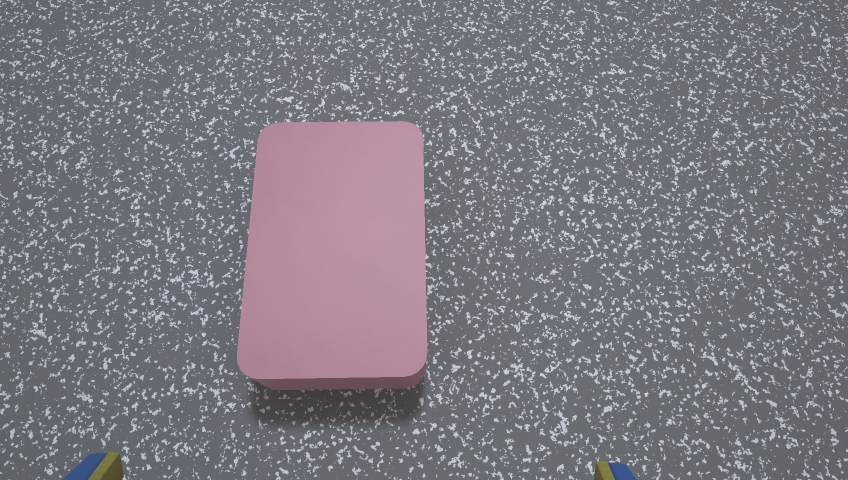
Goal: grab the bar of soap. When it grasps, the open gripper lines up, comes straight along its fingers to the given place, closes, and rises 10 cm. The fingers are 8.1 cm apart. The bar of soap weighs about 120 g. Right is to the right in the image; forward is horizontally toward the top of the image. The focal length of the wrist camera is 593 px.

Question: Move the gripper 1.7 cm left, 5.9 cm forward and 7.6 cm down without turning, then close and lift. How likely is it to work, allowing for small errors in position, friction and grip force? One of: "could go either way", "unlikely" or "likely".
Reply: unlikely
